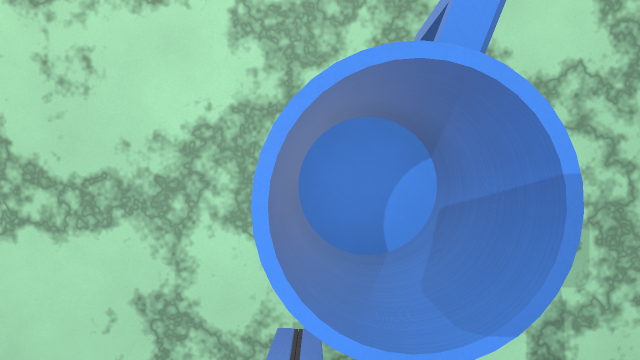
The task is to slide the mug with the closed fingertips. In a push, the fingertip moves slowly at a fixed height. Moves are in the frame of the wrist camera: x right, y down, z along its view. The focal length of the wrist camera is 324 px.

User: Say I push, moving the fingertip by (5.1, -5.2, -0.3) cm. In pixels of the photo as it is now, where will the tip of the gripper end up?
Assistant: (417, 230)

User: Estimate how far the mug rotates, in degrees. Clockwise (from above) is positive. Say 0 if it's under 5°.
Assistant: -29

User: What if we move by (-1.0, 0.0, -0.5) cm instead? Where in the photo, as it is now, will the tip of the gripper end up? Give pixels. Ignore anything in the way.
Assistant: (273, 356)
